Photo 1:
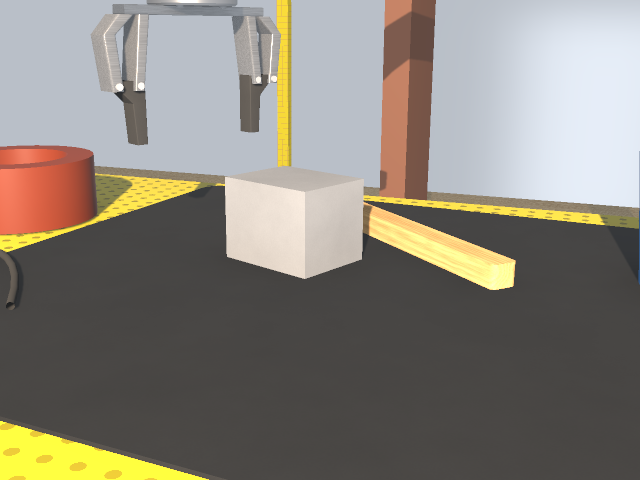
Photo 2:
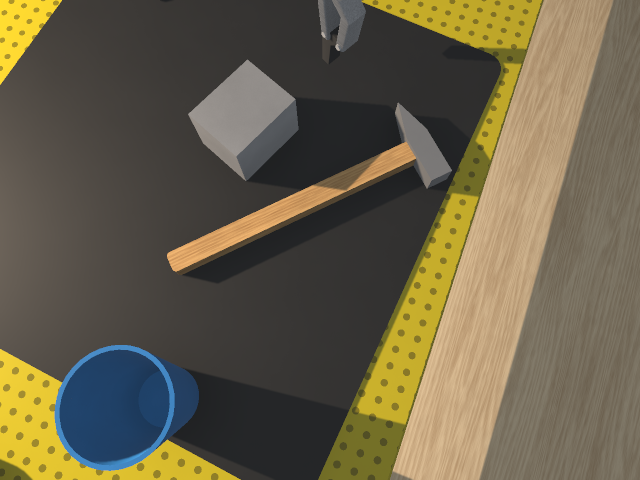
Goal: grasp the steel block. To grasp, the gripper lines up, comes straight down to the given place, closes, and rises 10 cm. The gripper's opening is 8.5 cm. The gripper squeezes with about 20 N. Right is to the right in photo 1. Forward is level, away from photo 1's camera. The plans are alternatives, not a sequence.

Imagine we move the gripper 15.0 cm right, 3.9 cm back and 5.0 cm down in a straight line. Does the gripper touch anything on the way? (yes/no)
yes

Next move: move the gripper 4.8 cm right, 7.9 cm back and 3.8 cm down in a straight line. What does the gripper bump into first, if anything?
The steel block

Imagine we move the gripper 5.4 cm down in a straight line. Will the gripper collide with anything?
No

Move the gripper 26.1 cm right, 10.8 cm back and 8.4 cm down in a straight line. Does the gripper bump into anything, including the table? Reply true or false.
true
